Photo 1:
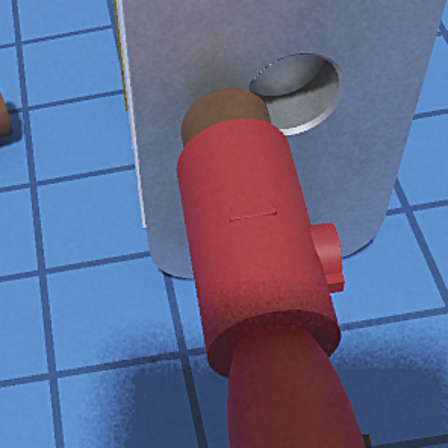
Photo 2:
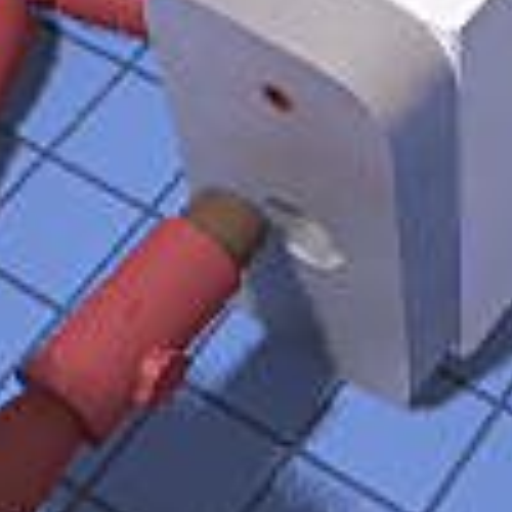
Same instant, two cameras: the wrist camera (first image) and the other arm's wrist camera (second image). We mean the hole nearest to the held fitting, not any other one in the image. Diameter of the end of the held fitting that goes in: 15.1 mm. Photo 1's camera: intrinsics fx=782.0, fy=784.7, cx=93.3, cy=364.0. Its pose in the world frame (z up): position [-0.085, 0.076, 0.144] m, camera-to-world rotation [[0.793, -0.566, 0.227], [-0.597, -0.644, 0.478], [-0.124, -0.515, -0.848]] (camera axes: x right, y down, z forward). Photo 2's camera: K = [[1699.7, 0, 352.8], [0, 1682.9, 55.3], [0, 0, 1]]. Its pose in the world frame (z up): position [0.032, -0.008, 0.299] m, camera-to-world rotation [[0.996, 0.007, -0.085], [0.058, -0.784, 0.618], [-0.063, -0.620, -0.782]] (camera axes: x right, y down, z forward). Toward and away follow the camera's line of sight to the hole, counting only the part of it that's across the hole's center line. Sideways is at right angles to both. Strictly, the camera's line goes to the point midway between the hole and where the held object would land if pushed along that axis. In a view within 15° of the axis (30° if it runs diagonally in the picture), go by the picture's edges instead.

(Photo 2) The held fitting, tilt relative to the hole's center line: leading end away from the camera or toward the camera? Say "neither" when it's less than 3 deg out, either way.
neither
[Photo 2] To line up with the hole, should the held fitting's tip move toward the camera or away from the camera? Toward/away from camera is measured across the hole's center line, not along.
toward
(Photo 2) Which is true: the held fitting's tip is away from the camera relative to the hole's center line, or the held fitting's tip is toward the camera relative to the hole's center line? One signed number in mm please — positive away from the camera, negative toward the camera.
+6.2
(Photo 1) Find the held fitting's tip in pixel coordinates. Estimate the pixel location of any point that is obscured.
(224,122)
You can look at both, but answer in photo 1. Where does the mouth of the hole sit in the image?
(293,96)
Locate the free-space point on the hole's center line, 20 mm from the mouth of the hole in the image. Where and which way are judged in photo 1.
(318,181)
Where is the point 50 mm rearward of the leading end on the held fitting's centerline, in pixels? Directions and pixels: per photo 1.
(278,372)
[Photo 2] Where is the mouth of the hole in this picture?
(299,234)
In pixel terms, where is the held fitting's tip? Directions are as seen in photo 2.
(235,214)
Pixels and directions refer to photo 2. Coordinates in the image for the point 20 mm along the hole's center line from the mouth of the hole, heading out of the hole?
(227,316)
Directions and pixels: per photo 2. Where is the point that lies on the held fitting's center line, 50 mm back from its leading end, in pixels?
(42,427)
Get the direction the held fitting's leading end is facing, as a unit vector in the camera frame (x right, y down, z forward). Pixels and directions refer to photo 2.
[0.60, -0.65, 0.47]
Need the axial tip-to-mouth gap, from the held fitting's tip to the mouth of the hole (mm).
2.8 mm
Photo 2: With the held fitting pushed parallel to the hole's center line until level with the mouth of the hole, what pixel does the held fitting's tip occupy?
(245,203)
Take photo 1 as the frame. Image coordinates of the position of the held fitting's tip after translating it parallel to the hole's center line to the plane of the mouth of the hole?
(221,111)
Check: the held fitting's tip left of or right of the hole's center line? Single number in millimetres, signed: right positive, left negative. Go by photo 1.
-12.1
